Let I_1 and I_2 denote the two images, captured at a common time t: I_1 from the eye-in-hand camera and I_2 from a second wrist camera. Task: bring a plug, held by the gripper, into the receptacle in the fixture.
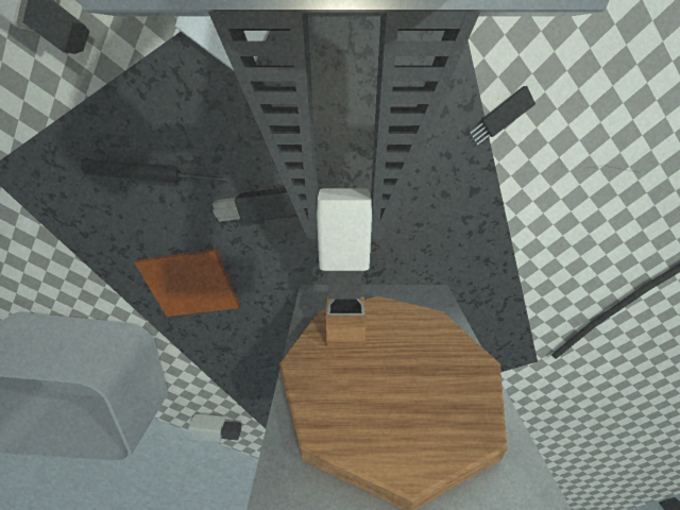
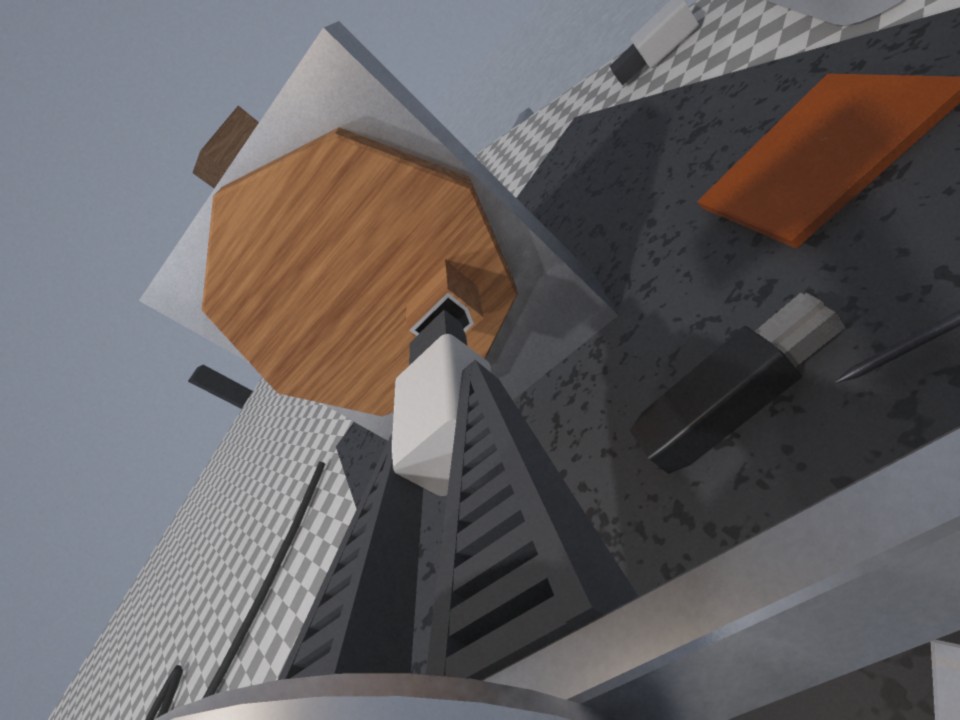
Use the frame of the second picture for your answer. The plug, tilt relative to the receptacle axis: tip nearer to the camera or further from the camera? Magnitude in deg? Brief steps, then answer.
Tip at (440, 336)
30 mm back along its center line: (444, 406)
If it were straight, that would be at (444, 406)
The difference has a component of 0.0 px nearer to the camera
At about 3.14 px/mm, that's 0.0 / 3.14 = 0.0 mm
Its rear end leans asin(0.0 / 30) = 0° that way
So: 0°

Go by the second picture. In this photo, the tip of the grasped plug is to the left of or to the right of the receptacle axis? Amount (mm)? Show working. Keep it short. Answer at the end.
Tip at (440, 336), receptacle at (444, 324)
Gap along the axis ≈ 10.5 mm
Pushed straight in, it lands at (439, 317)
Its miss has a component of 4.9 px to the left
Scale that way ≈ 3.29 px/mm
Offset = 4.9 / 3.29 = 1.5 mm
So: 1.5 mm left

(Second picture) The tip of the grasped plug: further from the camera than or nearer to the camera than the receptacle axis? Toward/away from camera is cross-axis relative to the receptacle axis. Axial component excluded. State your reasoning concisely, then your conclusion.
The second picture: tip at (440, 336), receptacle at (444, 324)
The first picture: tip at (344, 292), receptacle at (345, 306)
Let g be the gap along the axis, d the offset away from the second picture's camera, and s the offset to the right in the second picture
s ≈ -1.5 mm
In the second picture it looks 3.3 mm out along the axis: 0.54 g + 0.84 d + 0.01 s = 3.3
In the first picture it looks 6.2 mm out along the axis: 0.77 g + 0.45 d + 0.44 s = 6.2
Solving: g = 10.6 mm, d = -2.9 mm
So: Nearer

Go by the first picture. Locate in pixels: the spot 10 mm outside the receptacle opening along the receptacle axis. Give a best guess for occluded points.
(346, 289)

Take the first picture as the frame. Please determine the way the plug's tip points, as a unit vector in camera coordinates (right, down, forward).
[0.00, 0.87, 0.49]

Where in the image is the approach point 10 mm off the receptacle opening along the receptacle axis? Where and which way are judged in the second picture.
(446, 342)

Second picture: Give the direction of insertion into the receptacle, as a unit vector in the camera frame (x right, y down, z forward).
[-0.09, -0.60, 0.80]

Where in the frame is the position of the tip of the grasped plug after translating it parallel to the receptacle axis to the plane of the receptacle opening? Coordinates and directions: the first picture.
(344, 310)
